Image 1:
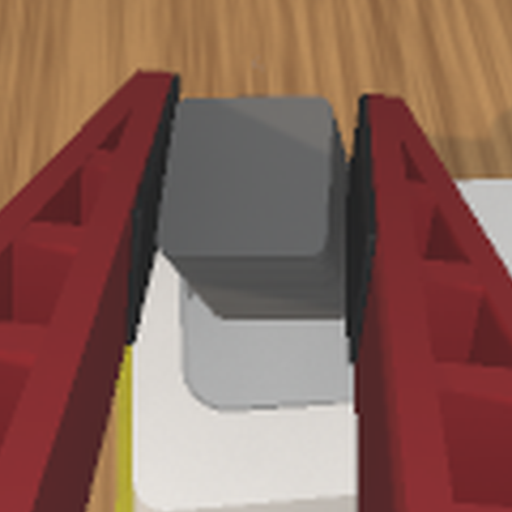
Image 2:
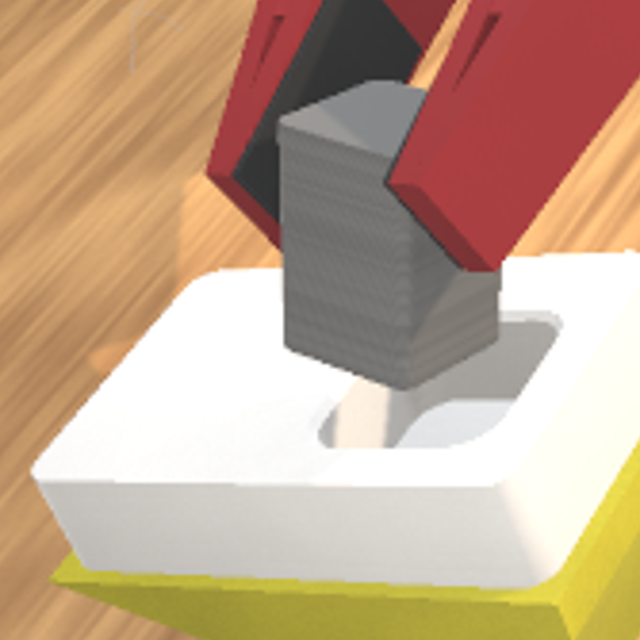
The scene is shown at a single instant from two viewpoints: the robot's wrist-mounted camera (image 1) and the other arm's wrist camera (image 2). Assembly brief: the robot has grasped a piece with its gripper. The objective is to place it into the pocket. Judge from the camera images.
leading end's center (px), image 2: (392, 342)
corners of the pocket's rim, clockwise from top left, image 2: (393, 317), (568, 312), (480, 442), (300, 442)
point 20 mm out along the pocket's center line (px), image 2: (379, 244)
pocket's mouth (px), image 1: (282, 311)
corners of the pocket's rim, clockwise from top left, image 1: (184, 237), (360, 229), (388, 392), (191, 406)

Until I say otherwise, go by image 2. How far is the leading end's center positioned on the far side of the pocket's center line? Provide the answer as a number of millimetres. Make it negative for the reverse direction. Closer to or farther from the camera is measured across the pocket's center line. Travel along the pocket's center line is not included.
-3.6

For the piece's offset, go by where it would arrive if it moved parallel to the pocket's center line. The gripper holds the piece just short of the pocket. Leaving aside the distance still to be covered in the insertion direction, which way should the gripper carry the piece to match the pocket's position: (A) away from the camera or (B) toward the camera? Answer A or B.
A
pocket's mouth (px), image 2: (434, 376)
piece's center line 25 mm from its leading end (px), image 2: (392, 148)
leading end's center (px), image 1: (285, 247)

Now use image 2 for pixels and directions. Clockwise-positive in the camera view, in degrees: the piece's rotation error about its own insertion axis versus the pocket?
10°

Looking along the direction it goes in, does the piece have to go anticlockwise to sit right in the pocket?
Yes

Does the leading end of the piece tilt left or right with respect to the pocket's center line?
left

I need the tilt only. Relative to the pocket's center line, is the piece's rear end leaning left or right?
right
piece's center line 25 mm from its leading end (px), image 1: (251, 184)
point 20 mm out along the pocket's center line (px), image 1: (294, 231)
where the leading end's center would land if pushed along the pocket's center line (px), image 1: (280, 282)
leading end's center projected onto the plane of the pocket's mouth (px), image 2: (416, 400)
